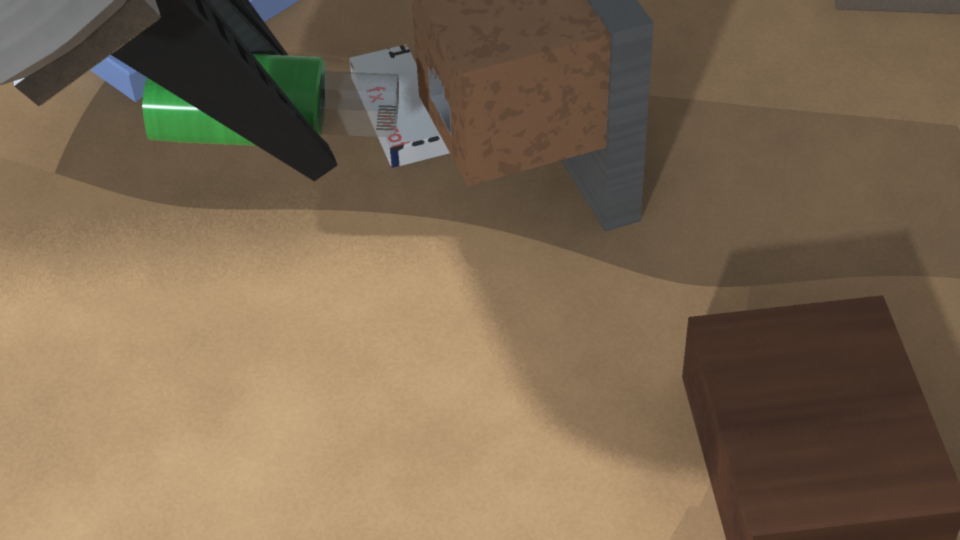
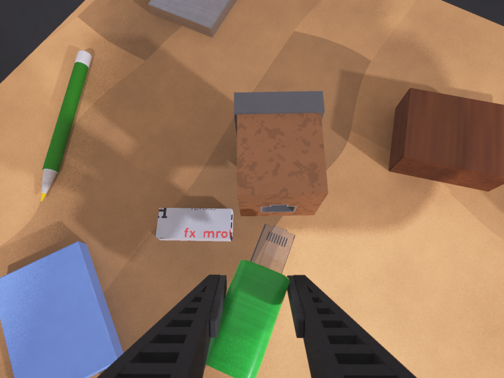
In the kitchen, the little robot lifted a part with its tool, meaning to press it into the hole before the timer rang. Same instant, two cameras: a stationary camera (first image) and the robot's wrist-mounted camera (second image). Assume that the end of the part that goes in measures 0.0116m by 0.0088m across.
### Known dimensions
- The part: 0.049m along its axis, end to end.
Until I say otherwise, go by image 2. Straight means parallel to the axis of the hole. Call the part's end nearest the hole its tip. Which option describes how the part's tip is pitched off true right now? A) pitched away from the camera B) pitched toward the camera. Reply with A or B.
A

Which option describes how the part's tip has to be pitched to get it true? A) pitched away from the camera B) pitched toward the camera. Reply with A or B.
B

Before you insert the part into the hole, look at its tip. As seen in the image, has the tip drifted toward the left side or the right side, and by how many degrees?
The right side, 22 degrees

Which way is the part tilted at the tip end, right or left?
Right

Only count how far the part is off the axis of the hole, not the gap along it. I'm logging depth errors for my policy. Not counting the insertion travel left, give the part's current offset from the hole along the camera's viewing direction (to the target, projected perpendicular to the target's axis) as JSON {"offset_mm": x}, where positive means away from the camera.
{"offset_mm": -1.9}

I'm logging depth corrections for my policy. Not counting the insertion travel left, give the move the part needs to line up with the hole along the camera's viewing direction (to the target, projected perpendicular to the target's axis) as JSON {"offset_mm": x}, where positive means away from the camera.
{"offset_mm": 1.9}

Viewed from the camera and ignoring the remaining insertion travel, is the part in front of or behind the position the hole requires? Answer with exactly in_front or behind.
in_front
